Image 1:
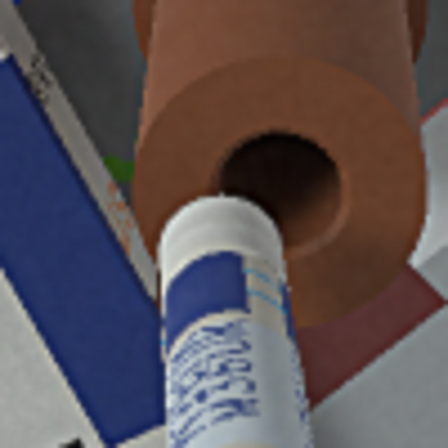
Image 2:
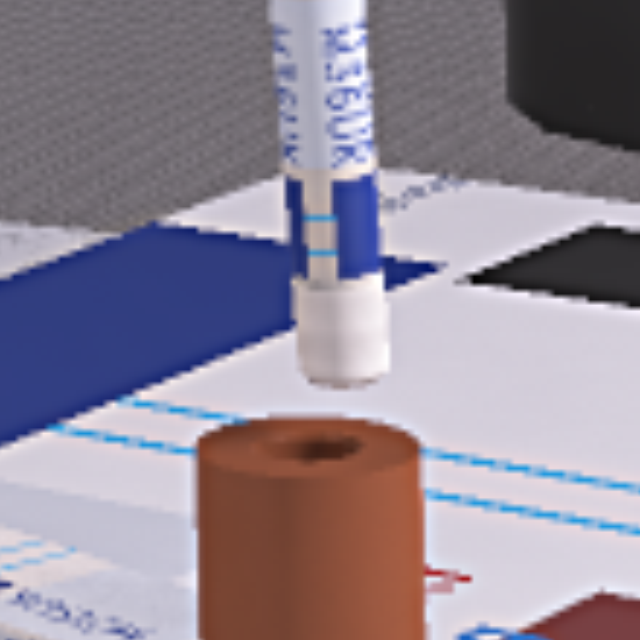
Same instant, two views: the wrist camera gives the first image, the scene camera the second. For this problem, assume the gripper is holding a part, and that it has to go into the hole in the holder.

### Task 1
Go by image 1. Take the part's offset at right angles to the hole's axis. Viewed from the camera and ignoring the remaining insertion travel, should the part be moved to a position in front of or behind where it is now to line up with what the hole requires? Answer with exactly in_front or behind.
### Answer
in_front
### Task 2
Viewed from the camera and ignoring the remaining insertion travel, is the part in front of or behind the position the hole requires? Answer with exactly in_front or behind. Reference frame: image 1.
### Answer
behind
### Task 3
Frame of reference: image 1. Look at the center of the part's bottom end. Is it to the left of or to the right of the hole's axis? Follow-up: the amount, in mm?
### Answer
left, 4.1 mm
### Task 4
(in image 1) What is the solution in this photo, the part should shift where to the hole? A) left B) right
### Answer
B
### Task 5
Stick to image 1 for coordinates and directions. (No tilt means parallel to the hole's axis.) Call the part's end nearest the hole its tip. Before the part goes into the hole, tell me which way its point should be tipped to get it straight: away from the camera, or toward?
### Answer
Toward
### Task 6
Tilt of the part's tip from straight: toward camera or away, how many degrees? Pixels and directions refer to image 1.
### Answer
Away, 2°
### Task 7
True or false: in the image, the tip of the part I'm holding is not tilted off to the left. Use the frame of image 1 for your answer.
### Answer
False
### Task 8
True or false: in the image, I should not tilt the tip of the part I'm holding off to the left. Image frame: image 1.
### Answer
True
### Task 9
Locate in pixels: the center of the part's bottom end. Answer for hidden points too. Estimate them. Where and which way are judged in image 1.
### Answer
(219, 247)
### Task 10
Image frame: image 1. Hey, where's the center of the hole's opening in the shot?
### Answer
(280, 194)
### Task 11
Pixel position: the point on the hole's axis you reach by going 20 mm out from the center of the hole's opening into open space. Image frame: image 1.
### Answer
(279, 319)
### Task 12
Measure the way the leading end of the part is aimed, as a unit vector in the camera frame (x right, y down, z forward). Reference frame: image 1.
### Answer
[-0.01, -0.27, 0.96]
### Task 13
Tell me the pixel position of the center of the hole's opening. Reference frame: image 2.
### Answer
(308, 446)
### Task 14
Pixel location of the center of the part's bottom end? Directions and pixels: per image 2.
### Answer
(345, 377)
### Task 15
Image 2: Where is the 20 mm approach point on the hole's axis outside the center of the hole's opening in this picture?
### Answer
(302, 236)
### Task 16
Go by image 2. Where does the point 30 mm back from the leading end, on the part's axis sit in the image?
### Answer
(321, 67)
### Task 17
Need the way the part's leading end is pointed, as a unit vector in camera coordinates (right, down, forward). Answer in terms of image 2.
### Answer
[0.10, 0.98, 0.17]
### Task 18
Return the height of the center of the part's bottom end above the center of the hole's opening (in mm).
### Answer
5.8 mm
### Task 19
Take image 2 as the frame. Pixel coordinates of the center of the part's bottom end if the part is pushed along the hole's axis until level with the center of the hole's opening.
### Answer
(346, 438)
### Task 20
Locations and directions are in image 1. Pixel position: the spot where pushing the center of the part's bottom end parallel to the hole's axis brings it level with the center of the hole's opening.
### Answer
(221, 213)
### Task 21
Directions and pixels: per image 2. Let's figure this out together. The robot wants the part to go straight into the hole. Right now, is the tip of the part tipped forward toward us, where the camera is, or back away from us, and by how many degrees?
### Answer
Back away from us, 3 degrees.
